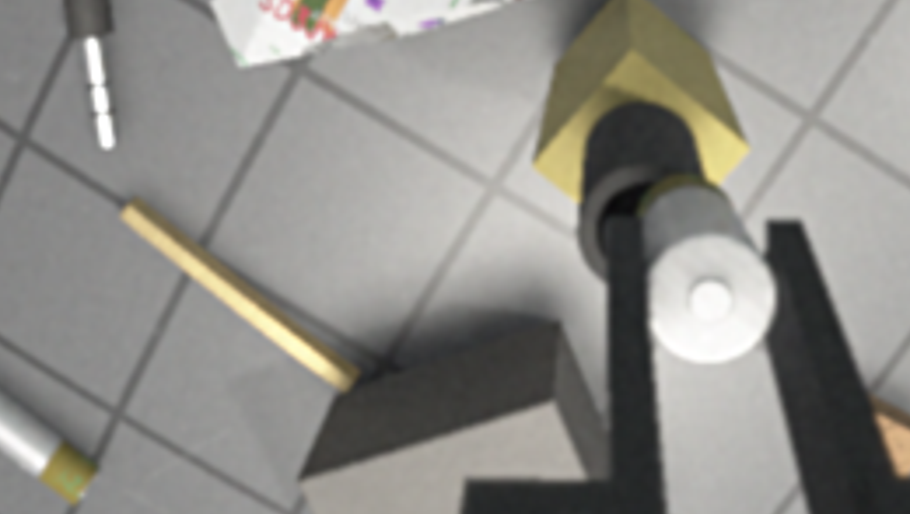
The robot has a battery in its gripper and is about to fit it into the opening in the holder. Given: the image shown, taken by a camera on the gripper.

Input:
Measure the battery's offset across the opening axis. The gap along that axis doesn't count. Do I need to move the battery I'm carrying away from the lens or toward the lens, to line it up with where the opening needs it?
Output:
I need to move it away from the lens.
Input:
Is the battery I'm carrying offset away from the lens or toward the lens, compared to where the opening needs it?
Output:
It's offset toward the lens.
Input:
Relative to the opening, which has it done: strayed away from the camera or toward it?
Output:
toward
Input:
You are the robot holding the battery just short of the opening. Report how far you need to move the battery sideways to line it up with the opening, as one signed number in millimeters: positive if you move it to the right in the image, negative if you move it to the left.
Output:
-5.9 mm
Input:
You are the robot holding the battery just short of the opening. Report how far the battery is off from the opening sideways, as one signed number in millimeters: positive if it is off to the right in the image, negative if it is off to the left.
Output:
+5.9 mm
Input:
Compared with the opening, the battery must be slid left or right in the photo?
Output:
Left
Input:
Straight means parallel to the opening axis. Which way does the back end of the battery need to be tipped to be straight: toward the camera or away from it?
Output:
The back end needs to be tipped away from the camera.
